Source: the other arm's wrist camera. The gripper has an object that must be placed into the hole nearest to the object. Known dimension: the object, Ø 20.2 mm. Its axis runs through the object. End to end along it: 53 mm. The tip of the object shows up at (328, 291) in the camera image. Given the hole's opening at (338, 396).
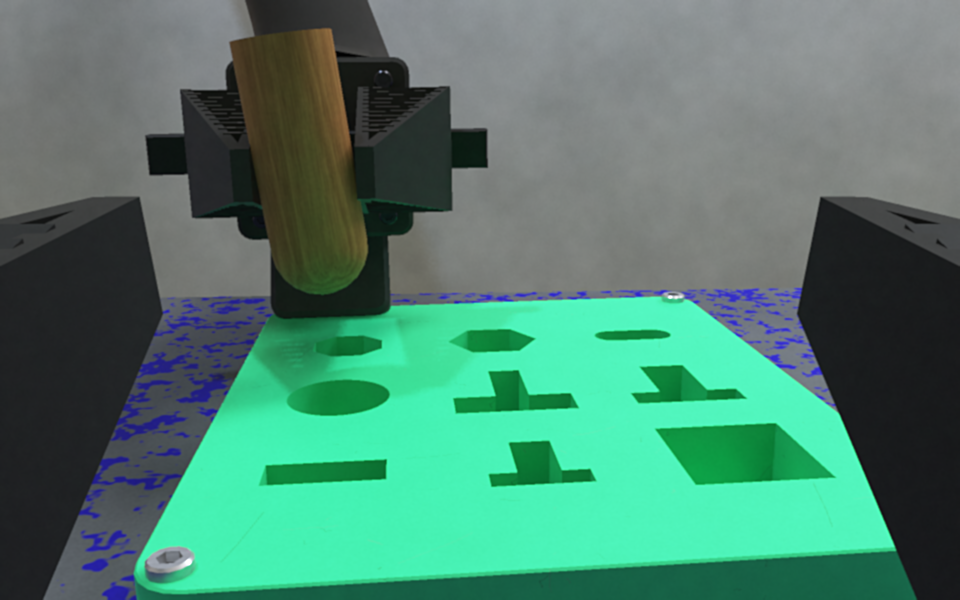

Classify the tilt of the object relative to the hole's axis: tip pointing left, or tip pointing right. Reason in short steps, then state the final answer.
Tip at (328, 291)
50 mm back along its center line: (283, 52)
If it were straight, that would be at (314, 50)
The difference has a component of 30.9 px left
At about 5.08 px/mm, that's 30.9 / 5.08 = 6.1 mm
Its top leans asin(6.1 / 50) = 7° that way, so its tip points right
Answer: right
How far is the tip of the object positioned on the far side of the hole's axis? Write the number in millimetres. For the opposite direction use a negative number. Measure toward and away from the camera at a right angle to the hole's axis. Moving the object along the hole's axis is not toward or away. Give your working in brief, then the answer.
Tip at (328, 291), hole at (338, 396)
Gap along the axis ≈ 20.9 mm
Pushed straight in, it lands at (333, 383)
Its miss has a component of 13.8 px to the far side
Scale that way ≈ 1.57 px/mm
Offset = 13.8 / 1.57 = 8.8 mm
Answer: 8.8
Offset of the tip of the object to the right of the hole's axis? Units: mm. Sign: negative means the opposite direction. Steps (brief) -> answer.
Tip at (328, 291), hole at (338, 396)
Gap along the axis ≈ 20.9 mm
Pushed straight in, it lands at (333, 383)
Its miss has a component of 4.7 px left
Scale that way ≈ 4.69 px/mm
Offset = 4.7 / 4.69 = 1.0 mm
Answer: -1.0
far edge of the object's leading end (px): (328, 289)
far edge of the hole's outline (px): (337, 380)
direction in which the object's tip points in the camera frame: [0.13, 0.96, 0.26]
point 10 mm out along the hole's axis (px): (336, 351)
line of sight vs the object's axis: 77 deg
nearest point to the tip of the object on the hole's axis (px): (333, 301)
